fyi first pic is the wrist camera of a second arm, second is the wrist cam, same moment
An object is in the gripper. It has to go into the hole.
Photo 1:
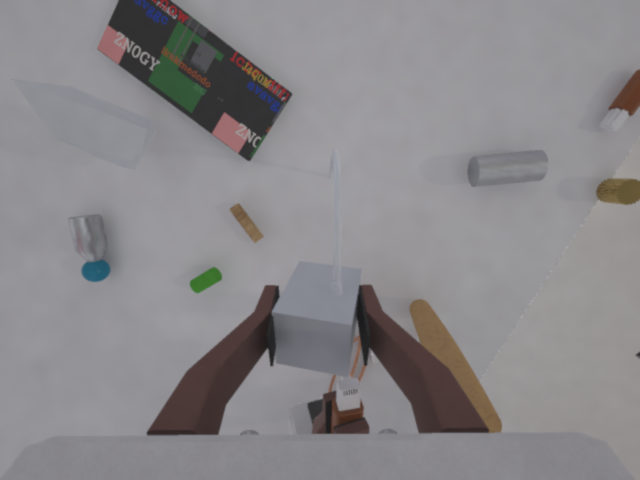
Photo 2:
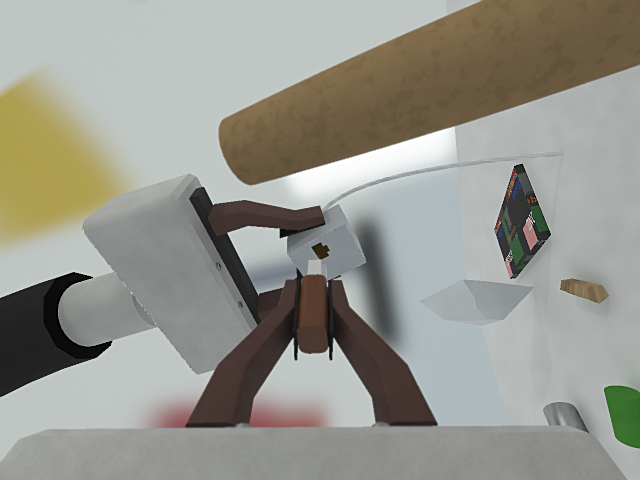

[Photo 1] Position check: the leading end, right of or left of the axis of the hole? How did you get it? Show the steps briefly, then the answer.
Leading end at (348, 383), hole at (334, 341)
Gap along the axis ≈ 28.1 mm
Pushed straight in, it lands at (352, 345)
Its miss has a component of 18.2 px right
Scale that way ≈ 2.05 px/mm
Offset = 18.2 / 2.05 = 8.9 mm
Final answer: Right

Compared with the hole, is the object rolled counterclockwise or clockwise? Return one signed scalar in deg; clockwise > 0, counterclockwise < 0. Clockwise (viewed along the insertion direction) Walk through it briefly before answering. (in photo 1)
Across its leading end, its midline runs from (338, 385) to (359, 382)
Matched to the hole, that would run from (338, 381) to (359, 385)
So it's rolled about 23° clockwise
Final answer: 23

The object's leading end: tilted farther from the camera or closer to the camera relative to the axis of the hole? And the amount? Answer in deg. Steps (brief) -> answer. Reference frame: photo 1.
Leading end at (348, 383)
20 mm back along its center line: (347, 410)
If it were straight, that would be at (346, 407)
The difference has a component of 3.4 px closer to the camera
At about 1.72 px/mm, that's 3.4 / 1.72 = 2.0 mm
Its tail end leans asin(2.0 / 20) = 6° that way, so its leading end points farther from the camera
Final answer: Farther, 6°
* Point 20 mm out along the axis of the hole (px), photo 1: (332, 369)
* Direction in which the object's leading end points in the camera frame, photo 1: [0.00, -0.93, -0.37]
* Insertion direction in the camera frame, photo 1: [0.01, -0.89, -0.46]
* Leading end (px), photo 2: (315, 268)
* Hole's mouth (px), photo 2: (320, 251)
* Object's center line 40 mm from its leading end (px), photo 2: (313, 326)
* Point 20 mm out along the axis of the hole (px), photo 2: (323, 270)
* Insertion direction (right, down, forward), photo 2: [-0.08, -0.51, 0.86]
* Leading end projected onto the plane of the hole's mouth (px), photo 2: (312, 241)

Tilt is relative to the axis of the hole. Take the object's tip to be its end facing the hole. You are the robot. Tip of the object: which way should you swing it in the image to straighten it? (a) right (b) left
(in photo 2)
b

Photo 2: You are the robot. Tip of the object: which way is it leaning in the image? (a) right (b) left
a
